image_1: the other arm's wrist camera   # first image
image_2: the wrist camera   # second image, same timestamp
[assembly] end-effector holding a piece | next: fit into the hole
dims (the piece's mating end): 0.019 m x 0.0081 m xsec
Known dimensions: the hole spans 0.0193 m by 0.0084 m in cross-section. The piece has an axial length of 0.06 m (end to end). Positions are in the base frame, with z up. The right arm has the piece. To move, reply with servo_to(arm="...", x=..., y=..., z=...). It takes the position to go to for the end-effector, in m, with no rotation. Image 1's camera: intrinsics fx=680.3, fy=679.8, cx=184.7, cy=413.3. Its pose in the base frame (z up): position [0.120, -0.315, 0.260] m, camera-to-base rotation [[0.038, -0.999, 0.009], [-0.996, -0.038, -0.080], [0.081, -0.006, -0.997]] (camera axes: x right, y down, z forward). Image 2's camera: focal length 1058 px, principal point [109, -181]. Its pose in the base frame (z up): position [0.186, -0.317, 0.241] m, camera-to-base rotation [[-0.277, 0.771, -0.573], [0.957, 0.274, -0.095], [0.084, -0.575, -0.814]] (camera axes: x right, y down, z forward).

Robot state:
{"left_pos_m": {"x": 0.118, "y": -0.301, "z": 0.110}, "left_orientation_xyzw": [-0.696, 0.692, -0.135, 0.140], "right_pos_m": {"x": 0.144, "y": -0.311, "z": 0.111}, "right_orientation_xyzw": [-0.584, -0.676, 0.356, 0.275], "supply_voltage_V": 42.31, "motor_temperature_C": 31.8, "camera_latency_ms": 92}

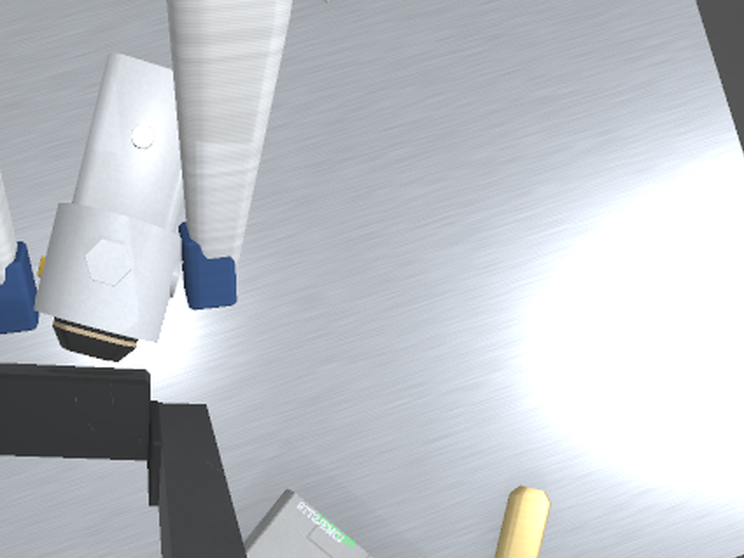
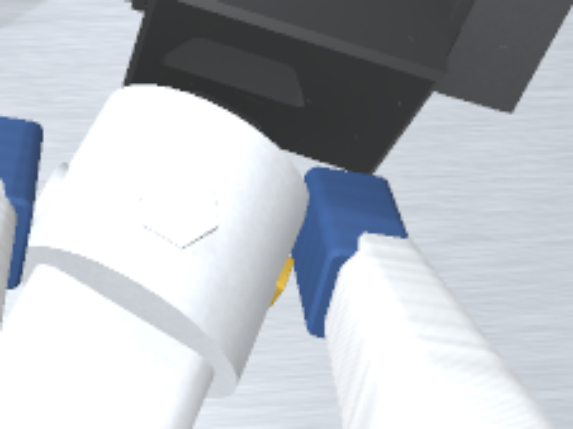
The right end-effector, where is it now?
{"x": 0.144, "y": -0.311, "z": 0.111}

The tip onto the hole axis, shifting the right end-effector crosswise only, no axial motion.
servo_to(arm="right", x=0.143, y=-0.311, z=0.117)
